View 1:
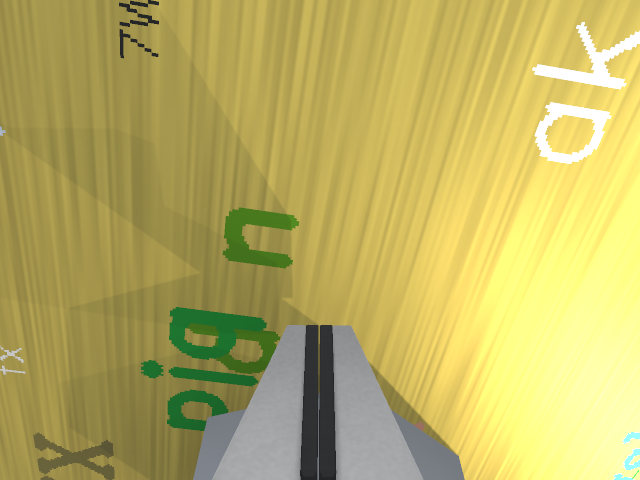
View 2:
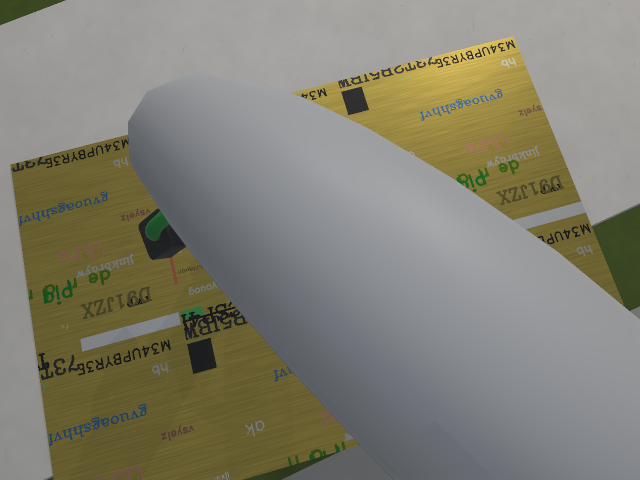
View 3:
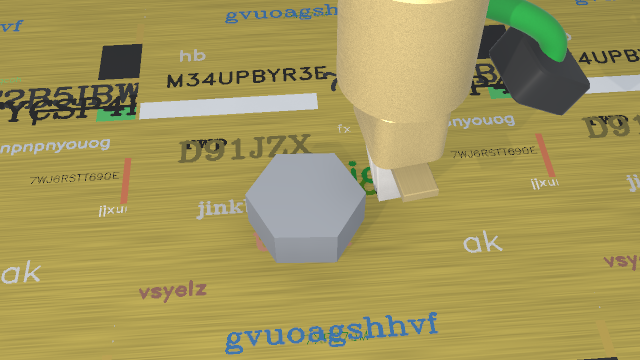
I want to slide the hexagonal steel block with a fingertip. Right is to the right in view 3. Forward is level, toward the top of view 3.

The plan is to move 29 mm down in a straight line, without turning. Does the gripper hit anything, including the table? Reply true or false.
true
